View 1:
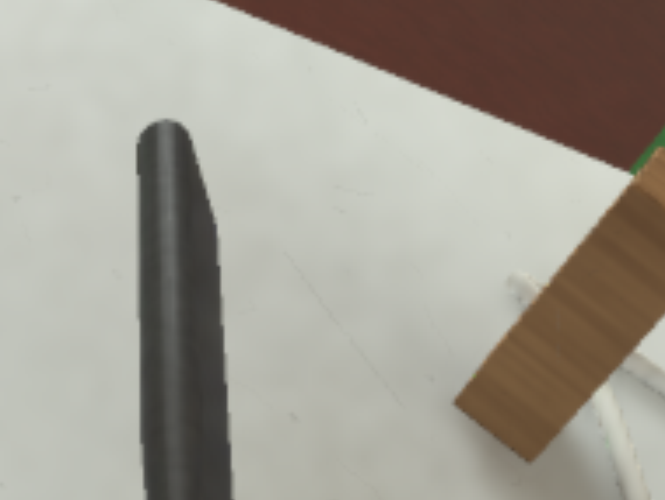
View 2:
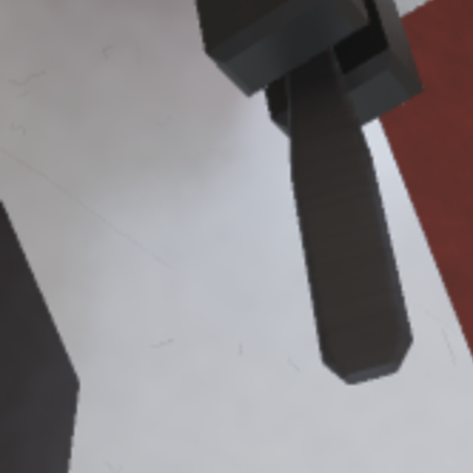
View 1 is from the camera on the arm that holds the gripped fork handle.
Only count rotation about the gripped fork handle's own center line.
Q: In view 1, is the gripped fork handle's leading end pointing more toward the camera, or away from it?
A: away
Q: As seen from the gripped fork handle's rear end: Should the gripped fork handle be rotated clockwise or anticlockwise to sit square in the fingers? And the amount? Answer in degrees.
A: clockwise, 17 degrees
